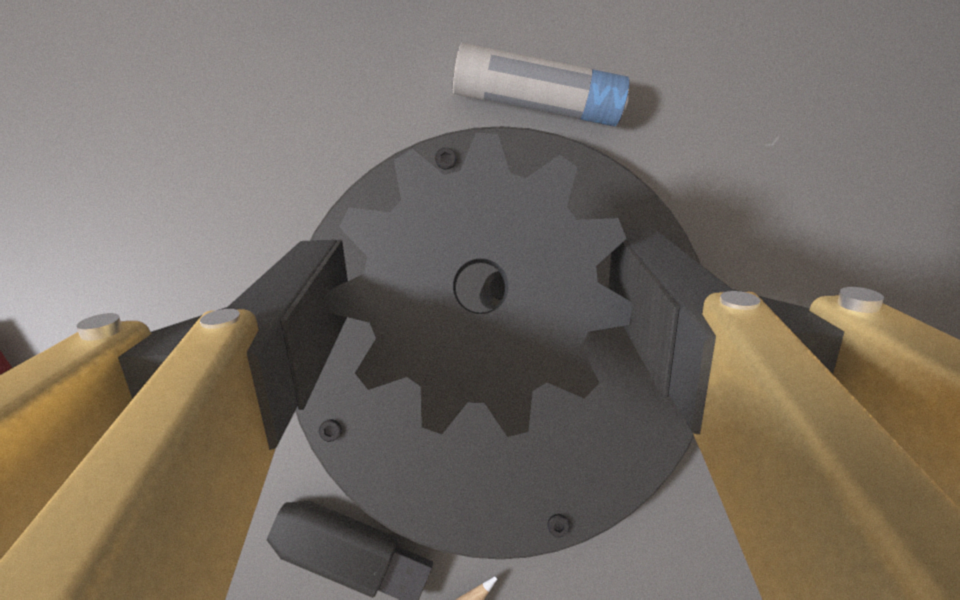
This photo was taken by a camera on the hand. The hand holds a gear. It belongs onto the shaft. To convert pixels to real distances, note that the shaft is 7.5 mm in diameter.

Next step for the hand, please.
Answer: Move the gear 4.4 mm to the right. Then push it straight on.
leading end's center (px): (480, 287)
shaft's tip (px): (501, 288)
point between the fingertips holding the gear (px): (478, 269)
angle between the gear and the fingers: 24.0°
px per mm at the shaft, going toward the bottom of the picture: 4.9
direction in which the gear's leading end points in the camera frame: [0.00, 0.00, 1.00]
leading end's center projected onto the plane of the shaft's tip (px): (480, 288)
